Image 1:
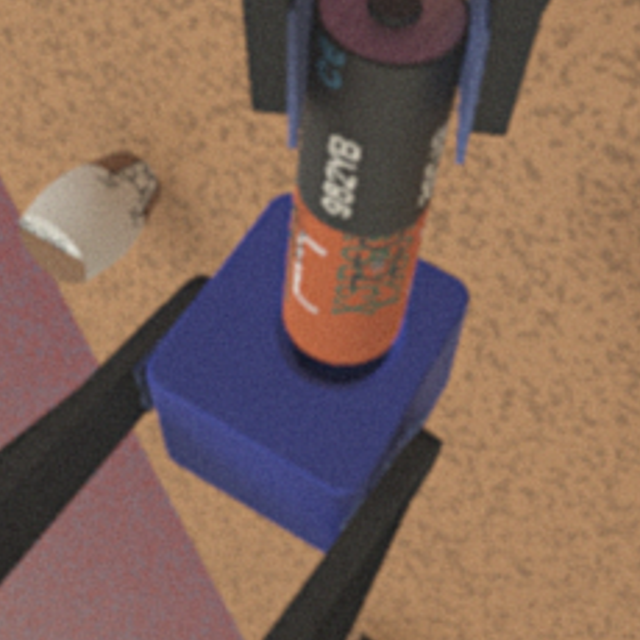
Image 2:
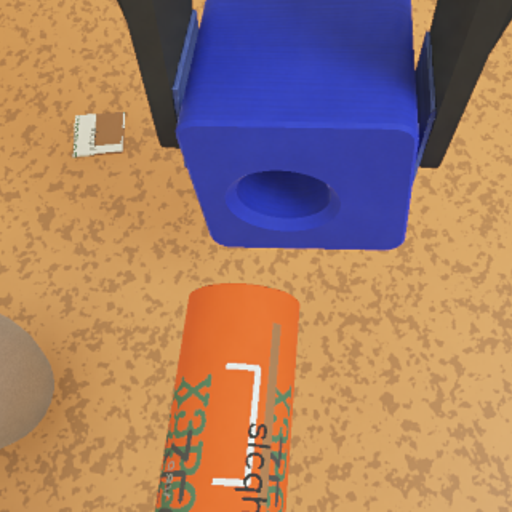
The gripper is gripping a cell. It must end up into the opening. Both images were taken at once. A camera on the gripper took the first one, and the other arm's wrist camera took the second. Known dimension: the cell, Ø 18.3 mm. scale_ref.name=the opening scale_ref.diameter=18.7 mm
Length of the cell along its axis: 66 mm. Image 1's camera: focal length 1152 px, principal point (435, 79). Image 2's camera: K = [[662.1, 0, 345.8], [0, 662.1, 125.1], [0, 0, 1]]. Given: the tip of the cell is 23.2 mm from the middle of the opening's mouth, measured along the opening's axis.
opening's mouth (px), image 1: (341, 328)
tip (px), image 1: (343, 311)
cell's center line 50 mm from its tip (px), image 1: (379, 97)
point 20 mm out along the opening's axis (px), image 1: (345, 273)
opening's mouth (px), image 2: (283, 202)
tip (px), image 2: (245, 300)
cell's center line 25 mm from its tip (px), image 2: (225, 469)
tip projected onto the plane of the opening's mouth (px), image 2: (259, 182)
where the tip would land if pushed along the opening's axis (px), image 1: (338, 372)

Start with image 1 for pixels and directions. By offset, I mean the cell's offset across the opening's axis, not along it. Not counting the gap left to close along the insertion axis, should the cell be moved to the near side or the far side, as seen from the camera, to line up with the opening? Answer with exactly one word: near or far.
far

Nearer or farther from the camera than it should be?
nearer

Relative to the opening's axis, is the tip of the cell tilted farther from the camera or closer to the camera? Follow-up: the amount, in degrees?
closer, 5°

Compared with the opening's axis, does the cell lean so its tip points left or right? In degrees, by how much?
left, 3°

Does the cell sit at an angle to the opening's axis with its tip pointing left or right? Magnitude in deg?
left, 3°
